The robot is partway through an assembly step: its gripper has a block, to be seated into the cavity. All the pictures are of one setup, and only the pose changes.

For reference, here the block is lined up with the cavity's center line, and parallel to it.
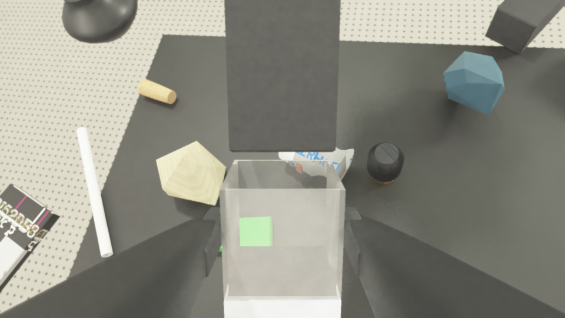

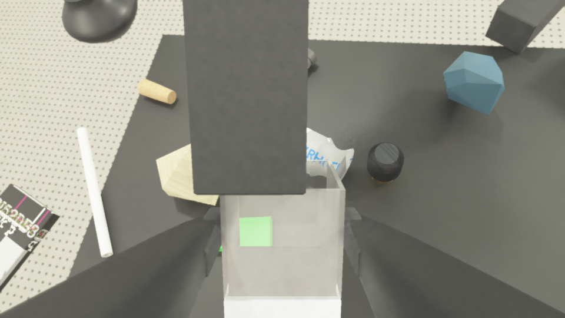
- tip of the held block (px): (253, 179)
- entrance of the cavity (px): (282, 172)

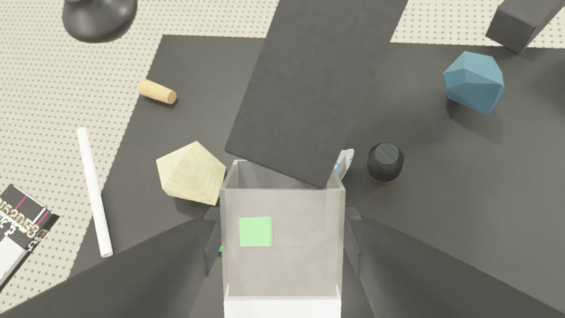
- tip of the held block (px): (275, 158)
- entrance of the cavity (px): (282, 172)

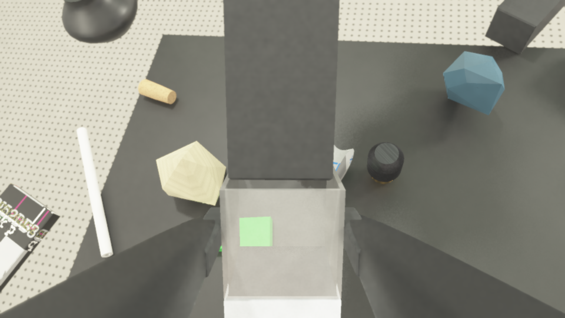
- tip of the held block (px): (280, 167)
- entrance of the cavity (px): (282, 172)

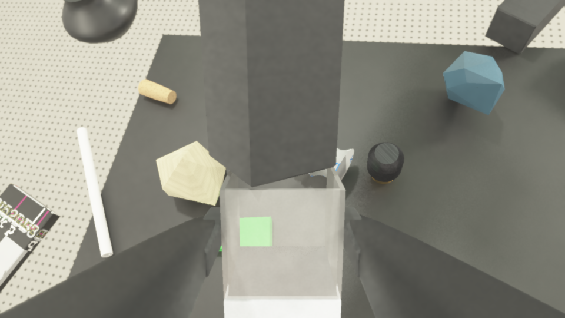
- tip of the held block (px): (270, 162)
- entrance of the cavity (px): (282, 172)

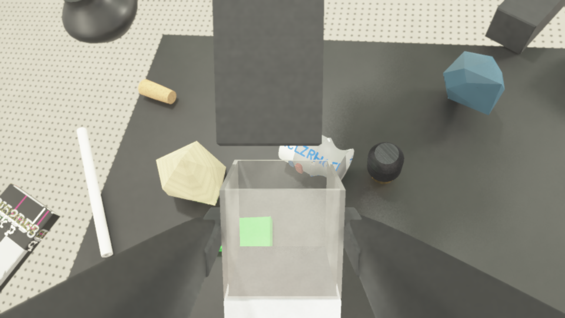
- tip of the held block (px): (270, 139)
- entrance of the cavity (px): (282, 172)

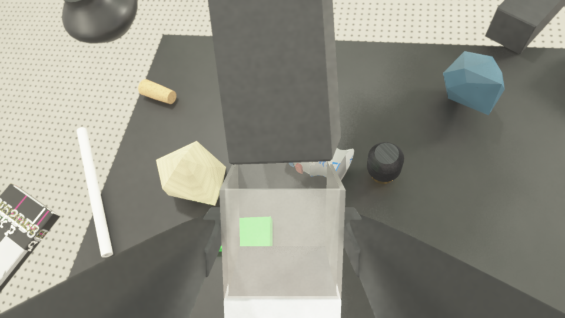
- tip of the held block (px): (290, 151)
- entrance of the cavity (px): (282, 172)

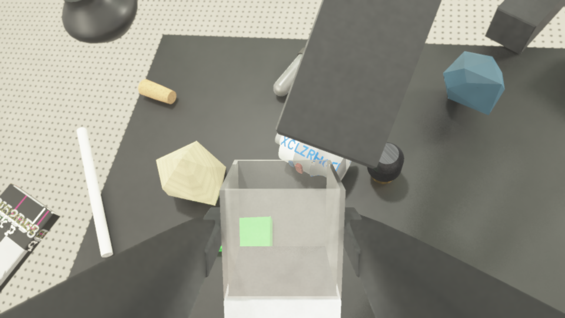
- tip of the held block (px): (319, 147)
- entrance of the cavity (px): (282, 172)
